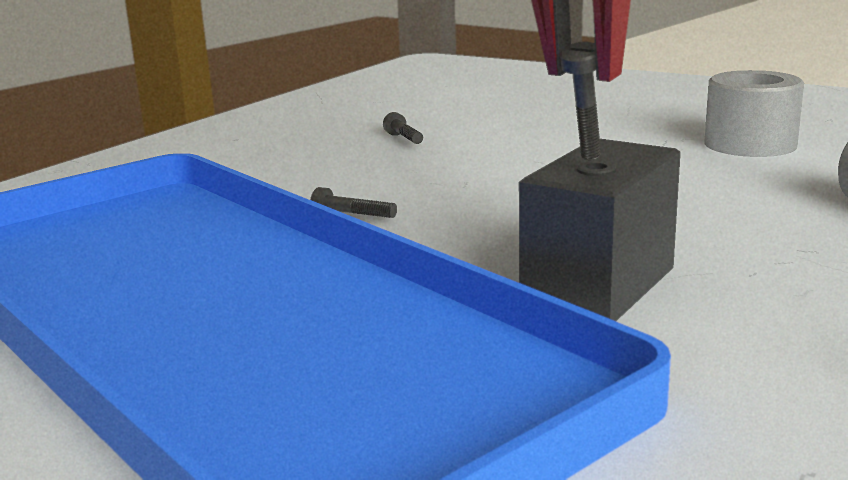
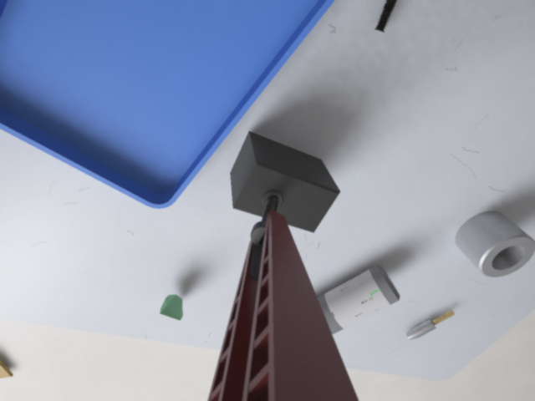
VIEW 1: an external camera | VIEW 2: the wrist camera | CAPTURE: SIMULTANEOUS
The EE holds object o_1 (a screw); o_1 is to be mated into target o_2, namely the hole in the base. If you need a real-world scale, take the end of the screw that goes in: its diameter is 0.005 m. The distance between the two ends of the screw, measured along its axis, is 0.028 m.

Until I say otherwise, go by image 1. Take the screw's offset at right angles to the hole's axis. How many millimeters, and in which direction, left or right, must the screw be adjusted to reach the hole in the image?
1.3 mm, right

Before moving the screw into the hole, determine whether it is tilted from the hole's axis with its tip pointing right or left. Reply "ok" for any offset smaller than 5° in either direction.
Right

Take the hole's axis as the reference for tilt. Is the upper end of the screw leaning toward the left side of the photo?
Yes

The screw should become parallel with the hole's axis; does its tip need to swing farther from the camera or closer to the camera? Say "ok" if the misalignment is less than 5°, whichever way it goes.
Closer

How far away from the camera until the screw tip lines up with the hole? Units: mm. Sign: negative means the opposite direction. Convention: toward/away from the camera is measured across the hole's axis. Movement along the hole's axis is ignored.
0.5

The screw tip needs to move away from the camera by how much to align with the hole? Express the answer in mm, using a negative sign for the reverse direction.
0.5

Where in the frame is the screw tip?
[591, 155]

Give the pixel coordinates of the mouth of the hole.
[596, 166]

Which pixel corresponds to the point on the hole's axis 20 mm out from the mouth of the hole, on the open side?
[598, 85]

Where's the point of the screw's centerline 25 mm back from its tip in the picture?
[581, 63]

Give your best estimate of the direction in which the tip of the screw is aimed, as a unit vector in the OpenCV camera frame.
[0.19, 0.80, 0.57]

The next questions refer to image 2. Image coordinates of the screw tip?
[272, 201]

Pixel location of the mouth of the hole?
[272, 200]

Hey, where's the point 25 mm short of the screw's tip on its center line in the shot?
[264, 232]

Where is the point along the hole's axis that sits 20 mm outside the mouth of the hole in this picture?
[280, 228]

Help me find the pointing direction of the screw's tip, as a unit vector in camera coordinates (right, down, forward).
[0.14, -0.45, 0.88]

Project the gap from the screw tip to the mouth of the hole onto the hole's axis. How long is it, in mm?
2.8 mm

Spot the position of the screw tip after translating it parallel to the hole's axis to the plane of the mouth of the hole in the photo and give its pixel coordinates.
[271, 198]

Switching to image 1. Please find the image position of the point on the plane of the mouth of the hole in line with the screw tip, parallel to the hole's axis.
[590, 166]

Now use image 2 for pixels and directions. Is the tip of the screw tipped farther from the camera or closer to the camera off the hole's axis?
Farther

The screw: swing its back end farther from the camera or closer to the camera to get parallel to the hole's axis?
Farther
